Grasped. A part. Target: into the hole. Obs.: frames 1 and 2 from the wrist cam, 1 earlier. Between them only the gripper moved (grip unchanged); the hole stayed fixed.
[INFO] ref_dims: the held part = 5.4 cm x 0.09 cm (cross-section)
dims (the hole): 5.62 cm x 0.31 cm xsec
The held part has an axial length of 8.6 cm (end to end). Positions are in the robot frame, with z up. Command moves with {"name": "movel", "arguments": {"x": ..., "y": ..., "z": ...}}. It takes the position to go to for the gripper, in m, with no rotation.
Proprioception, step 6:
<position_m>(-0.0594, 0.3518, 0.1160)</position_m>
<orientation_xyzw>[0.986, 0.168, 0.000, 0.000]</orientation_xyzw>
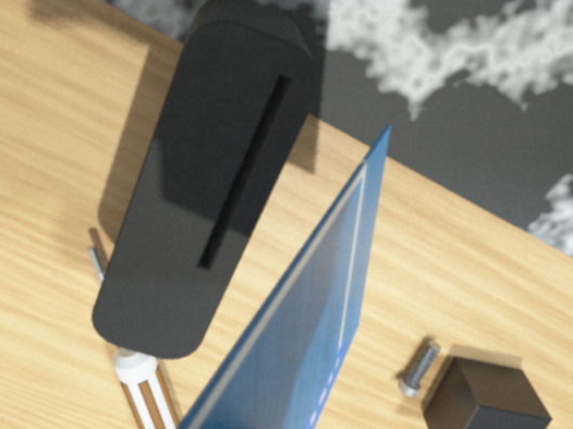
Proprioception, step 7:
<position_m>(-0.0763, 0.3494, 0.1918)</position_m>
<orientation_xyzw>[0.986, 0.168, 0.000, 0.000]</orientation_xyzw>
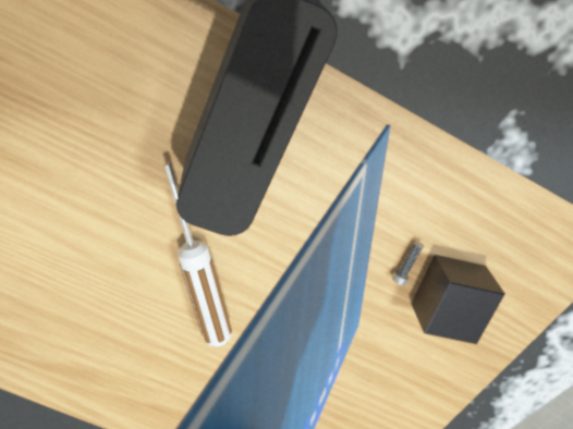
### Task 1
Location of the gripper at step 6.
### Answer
(-0.0594, 0.3518, 0.1160)
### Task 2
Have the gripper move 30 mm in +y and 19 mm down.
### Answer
{"name": "movel", "arguments": {"x": -0.0763, "y": 0.3794, "z": 0.1728}}
